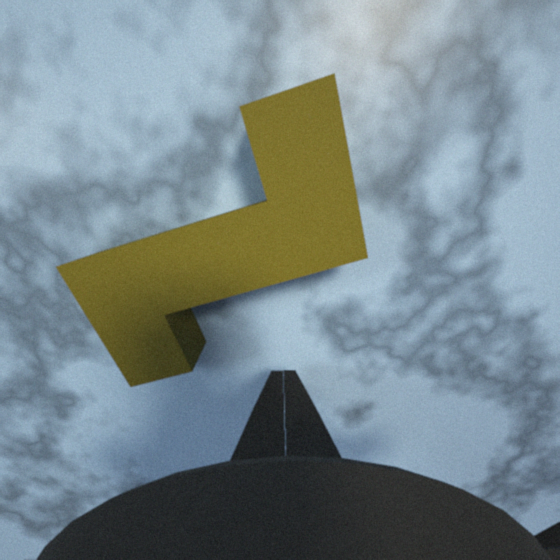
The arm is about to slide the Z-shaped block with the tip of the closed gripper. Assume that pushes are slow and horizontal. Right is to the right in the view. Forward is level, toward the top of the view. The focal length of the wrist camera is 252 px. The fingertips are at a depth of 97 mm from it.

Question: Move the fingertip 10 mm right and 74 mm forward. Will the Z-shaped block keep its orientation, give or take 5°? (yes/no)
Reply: no

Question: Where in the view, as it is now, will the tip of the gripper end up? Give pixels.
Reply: (318, 174)

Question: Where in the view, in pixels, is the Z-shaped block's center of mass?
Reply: (218, 254)

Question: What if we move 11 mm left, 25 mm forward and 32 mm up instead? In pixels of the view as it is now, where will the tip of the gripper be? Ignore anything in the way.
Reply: (238, 399)

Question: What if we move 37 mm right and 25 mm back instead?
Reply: (372, 432)

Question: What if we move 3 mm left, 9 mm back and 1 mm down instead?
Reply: (276, 400)

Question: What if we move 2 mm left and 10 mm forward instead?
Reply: (277, 362)

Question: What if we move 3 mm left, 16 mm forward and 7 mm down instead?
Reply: (276, 338)
